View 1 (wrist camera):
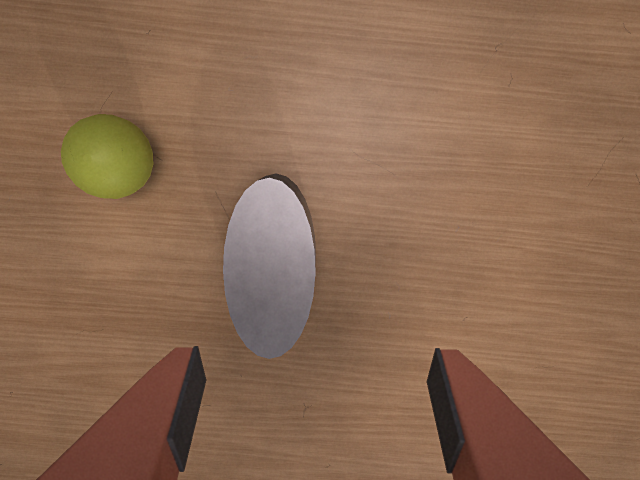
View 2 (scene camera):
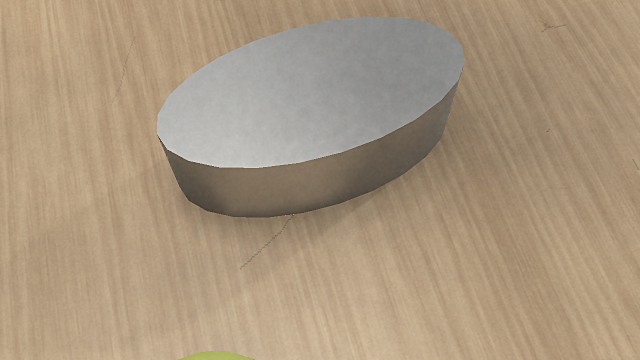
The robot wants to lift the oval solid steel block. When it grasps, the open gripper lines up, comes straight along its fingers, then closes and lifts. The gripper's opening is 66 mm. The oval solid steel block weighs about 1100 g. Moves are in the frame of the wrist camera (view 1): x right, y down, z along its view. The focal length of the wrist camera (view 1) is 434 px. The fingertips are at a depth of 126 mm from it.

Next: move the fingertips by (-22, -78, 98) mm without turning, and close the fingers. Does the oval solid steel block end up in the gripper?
No.
